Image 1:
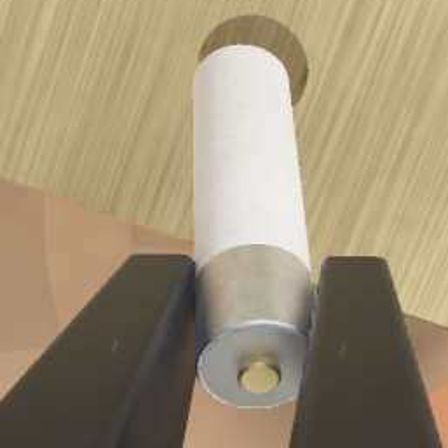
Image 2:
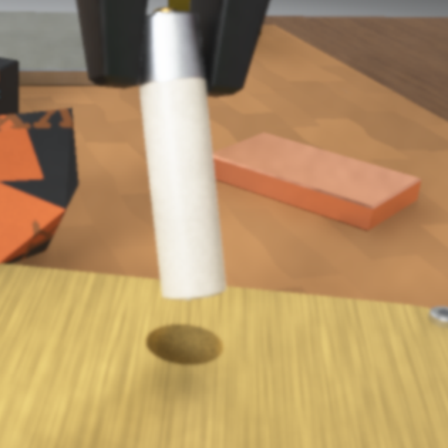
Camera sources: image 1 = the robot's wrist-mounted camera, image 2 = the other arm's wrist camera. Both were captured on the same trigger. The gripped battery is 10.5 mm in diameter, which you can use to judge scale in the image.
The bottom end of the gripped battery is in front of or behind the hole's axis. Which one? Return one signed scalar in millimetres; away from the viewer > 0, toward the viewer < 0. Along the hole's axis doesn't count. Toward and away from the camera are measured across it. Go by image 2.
0

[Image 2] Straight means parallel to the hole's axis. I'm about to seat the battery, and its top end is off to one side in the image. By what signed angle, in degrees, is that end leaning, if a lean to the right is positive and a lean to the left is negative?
-11.7°

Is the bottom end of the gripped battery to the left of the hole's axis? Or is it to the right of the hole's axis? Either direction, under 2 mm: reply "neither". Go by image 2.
neither

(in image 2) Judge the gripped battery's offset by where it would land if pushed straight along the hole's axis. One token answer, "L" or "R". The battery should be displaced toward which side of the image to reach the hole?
L

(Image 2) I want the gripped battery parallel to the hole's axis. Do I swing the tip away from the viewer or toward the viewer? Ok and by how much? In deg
20.4 degrees away

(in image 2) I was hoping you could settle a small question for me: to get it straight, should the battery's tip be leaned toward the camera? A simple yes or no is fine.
No
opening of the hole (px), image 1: [252, 69]
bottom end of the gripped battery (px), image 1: [241, 83]
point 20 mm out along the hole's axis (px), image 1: [244, 101]
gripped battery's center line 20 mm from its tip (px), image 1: [248, 193]
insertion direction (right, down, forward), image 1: [-0.11, -0.28, 0.95]
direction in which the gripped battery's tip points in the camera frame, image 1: [-0.17, -0.63, 0.76]
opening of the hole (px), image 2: [184, 343]
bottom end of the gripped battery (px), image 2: [194, 294]
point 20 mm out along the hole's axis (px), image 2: [195, 234]
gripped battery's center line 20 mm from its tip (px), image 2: [181, 171]
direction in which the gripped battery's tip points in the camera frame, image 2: [0.11, 0.99, 0.12]
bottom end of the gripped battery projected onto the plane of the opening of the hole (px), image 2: [189, 343]
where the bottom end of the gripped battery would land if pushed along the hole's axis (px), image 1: [245, 70]

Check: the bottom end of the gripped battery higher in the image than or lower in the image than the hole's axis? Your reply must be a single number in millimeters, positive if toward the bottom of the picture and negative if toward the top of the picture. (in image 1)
0

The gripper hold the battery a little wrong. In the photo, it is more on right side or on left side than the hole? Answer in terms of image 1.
Left side

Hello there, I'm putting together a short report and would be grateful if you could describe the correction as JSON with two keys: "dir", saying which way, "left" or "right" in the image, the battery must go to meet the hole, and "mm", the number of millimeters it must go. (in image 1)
{"dir": "right", "mm": 1}
